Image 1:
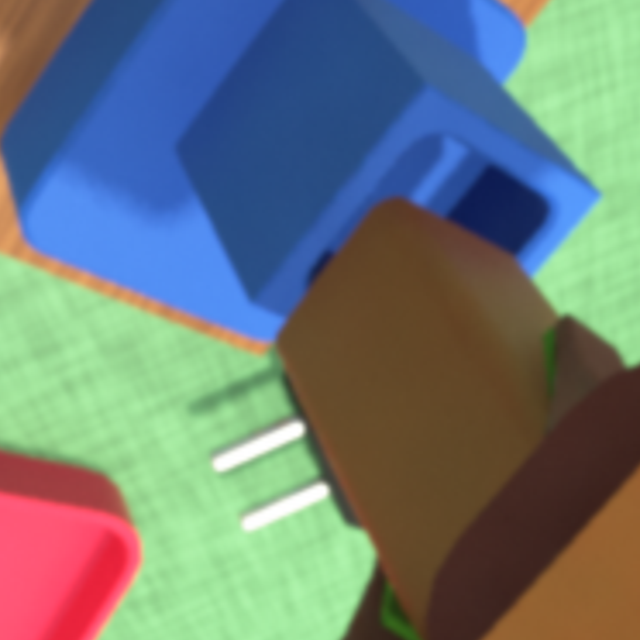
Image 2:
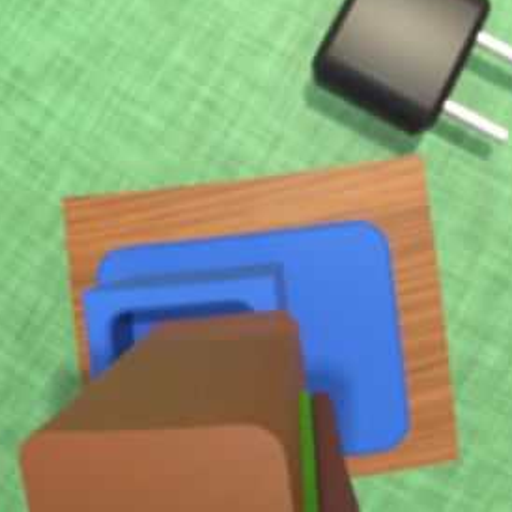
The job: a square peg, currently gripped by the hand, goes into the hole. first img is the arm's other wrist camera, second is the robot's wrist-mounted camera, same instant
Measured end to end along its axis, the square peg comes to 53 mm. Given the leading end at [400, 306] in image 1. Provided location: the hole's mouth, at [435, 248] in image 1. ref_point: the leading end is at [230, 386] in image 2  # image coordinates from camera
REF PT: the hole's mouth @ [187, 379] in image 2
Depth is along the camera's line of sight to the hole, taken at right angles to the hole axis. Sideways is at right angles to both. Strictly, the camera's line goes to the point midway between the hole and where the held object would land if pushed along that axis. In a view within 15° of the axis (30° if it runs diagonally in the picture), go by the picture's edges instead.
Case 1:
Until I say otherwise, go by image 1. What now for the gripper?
Swing the square peg's back end 3° away from the camera, pivoting on its leading end. Move the square peg 7 mm right and 2 mm towards the camera. Then push it straight in.

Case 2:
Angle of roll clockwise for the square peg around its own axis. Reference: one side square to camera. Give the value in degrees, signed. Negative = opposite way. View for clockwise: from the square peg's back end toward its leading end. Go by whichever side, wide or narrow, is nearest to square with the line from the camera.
-26
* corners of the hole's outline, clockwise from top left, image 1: [429, 127], [564, 208], [440, 353], [298, 291]
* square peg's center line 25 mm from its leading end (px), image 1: [486, 442]
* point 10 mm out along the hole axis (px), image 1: [471, 298]
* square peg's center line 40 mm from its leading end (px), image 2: [186, 490]
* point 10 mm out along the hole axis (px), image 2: [176, 393]
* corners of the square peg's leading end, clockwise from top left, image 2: [146, 322], [296, 306], [315, 446], [167, 458]
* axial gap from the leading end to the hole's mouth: 3 mm
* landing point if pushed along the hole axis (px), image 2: [232, 382]
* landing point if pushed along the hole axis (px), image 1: [390, 291]
